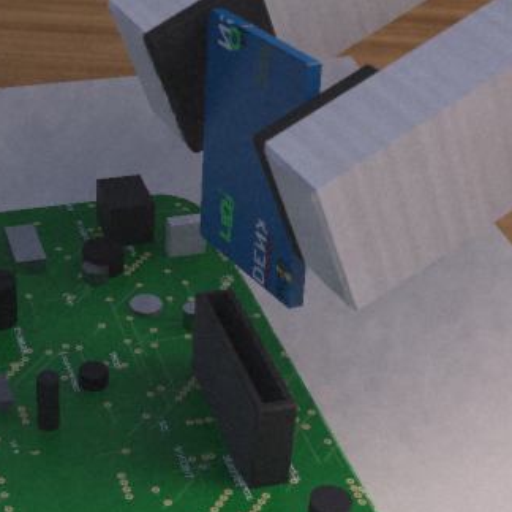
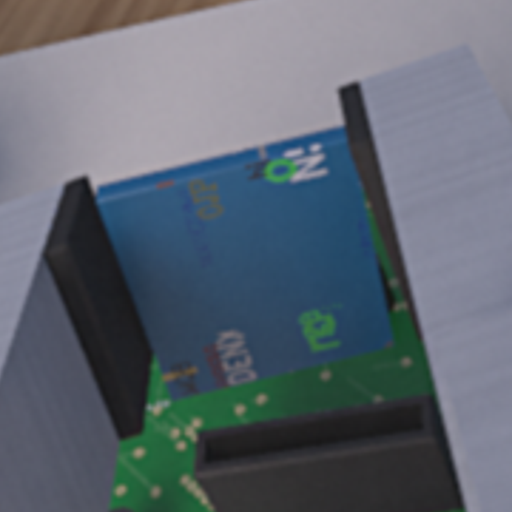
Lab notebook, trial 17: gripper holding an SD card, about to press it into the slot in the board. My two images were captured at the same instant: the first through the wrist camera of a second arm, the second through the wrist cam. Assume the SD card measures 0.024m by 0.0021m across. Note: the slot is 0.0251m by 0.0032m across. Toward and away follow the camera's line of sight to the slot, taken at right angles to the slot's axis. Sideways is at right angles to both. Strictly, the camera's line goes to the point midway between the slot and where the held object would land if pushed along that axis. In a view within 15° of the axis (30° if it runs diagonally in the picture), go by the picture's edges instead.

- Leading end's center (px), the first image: (248, 269)
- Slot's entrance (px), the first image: (244, 345)
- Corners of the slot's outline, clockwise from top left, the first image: (206, 295), (227, 292), (286, 399), (263, 403)
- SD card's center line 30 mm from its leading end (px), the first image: (261, 50)
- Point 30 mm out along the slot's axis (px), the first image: (261, 153)
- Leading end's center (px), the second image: (281, 366)
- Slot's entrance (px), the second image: (311, 433)
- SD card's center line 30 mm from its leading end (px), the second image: (226, 176)
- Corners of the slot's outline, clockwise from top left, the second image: (205, 437), (421, 403), (423, 429), (203, 464)
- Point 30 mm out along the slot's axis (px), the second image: (223, 260)
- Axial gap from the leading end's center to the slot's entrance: 12.2 mm
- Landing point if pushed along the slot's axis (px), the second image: (315, 432)
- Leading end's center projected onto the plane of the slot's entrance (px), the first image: (242, 343)
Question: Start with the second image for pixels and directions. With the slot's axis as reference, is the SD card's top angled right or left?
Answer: Right
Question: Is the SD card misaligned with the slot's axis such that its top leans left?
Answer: No
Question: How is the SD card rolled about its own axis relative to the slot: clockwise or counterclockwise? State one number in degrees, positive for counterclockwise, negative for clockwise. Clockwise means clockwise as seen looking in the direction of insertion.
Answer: 11
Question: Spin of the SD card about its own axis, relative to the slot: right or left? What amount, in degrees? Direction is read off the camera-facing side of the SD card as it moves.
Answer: Right, 11°
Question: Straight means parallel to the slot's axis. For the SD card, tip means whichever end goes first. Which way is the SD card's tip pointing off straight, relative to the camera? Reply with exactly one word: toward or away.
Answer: away
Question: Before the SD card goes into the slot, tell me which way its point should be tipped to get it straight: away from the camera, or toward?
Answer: Toward
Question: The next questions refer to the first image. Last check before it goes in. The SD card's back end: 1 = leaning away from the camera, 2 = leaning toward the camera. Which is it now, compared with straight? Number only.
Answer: 1
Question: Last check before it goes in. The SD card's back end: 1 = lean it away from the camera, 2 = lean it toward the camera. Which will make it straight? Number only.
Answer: 2
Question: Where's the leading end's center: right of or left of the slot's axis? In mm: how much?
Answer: Left, 0.3 mm
